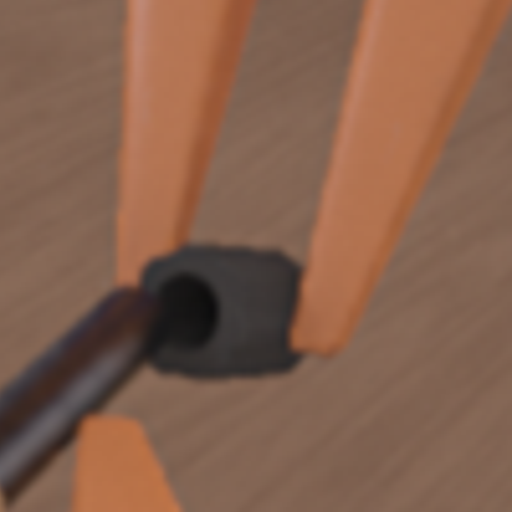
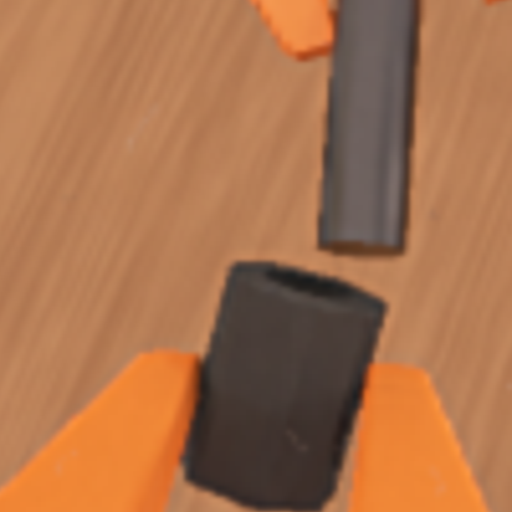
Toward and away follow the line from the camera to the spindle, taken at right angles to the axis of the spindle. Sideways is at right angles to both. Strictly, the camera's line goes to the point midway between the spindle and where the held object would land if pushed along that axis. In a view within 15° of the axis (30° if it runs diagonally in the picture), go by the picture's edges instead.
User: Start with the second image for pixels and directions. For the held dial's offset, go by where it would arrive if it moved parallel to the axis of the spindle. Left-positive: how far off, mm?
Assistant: 4.7 mm

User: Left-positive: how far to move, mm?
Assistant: -4.7 mm

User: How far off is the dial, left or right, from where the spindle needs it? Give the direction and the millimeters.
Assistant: 4.7 mm left

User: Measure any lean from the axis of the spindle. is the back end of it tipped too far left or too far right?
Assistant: left

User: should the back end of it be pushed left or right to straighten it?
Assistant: right

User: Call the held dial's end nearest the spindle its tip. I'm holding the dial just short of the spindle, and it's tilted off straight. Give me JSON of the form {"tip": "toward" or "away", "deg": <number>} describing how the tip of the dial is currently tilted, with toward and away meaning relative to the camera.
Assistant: {"tip": "toward", "deg": 20}
